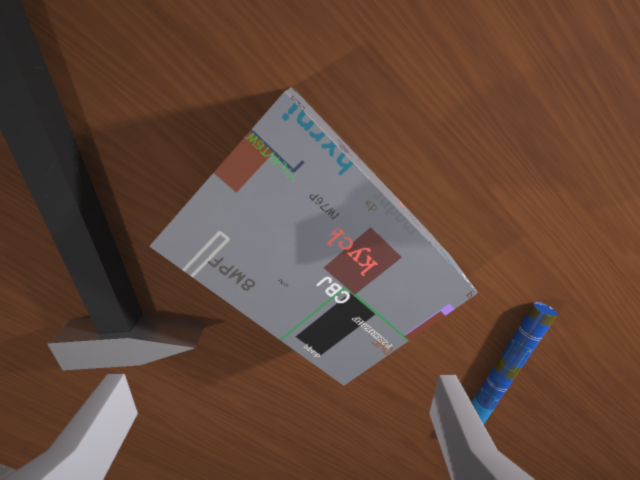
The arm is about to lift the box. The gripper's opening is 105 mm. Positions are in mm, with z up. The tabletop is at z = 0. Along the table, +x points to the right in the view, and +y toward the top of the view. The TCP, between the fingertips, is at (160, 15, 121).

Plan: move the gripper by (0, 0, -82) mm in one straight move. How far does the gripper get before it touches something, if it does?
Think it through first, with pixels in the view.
Path of the gripper's tip: (283, 394) to (296, 270)
Height above the table: 121 mm to 39 mm
After 73 mm, a finger hits the box at (193, 263).
Answer: About 73 mm
